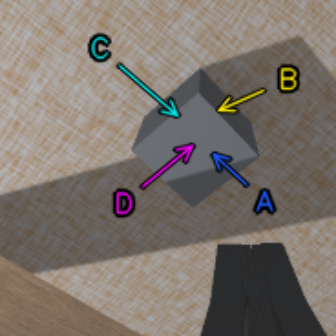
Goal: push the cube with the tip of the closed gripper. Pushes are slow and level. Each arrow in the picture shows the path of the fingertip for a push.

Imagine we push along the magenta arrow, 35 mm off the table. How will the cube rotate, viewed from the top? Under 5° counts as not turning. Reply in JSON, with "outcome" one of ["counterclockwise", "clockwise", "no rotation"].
{"outcome": "no rotation"}
